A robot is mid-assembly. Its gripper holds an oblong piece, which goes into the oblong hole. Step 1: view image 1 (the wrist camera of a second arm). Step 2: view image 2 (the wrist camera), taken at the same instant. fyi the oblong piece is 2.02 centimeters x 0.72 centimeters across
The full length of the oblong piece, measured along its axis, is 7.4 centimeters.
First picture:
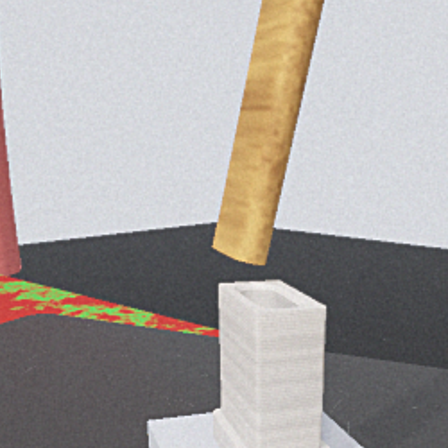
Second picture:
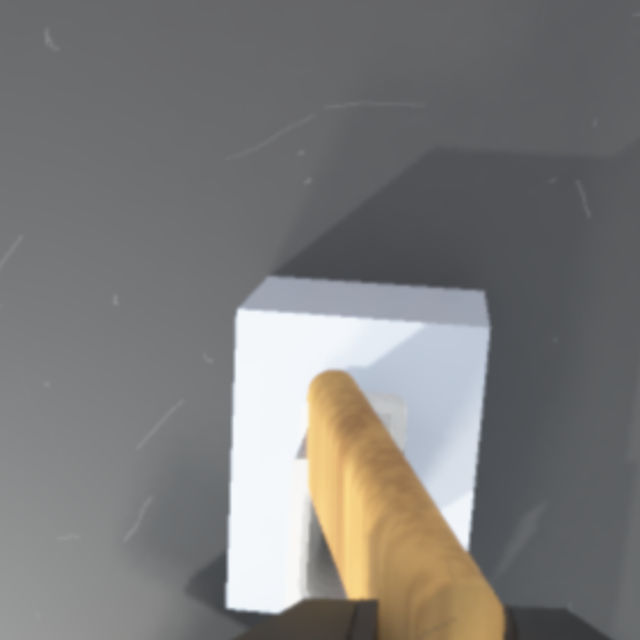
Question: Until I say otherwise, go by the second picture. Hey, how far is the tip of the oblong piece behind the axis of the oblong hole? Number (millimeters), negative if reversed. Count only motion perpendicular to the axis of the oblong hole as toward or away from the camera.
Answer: -17.8
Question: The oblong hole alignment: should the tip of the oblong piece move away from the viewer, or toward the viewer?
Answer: away
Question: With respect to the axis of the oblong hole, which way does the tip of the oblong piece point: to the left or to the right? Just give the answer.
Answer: left
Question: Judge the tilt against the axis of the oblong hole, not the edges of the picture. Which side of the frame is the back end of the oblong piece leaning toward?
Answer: Right
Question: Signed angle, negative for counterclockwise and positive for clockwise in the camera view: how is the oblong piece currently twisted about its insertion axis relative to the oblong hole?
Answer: -3°
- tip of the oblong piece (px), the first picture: [237, 255]
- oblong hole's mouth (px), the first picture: [268, 294]
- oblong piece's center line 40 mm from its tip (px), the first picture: [279, 57]
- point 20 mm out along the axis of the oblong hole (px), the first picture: [269, 188]
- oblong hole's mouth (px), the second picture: [333, 547]
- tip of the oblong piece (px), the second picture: [332, 438]
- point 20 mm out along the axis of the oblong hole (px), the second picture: [320, 601]
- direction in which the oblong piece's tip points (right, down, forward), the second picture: [-0.12, -0.32, 0.94]
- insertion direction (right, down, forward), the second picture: [0.12, -0.31, 0.94]
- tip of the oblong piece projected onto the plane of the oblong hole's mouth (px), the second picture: [335, 429]
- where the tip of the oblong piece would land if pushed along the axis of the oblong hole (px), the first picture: [238, 277]
